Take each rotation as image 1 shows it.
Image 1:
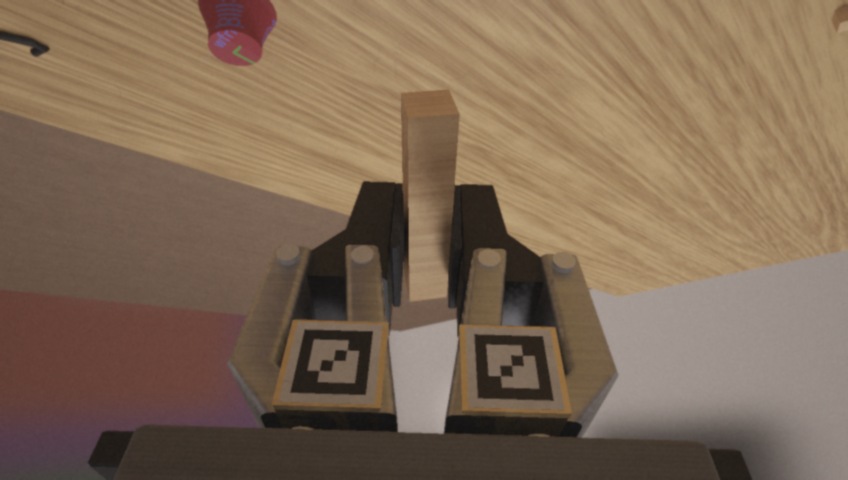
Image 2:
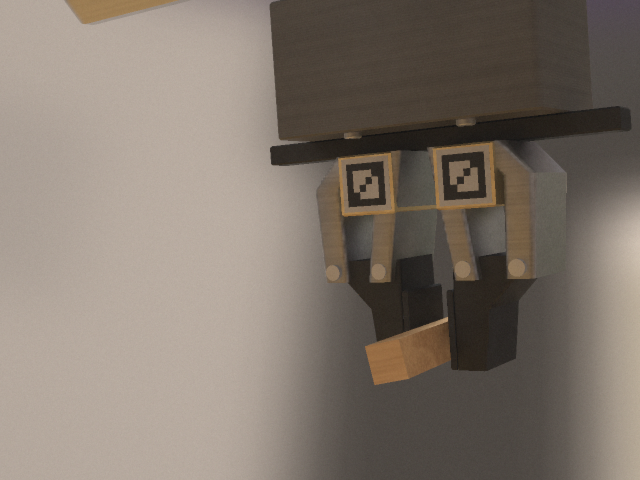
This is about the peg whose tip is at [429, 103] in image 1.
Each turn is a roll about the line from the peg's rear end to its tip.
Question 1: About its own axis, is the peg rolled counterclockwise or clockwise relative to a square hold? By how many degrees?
11.1° counterclockwise
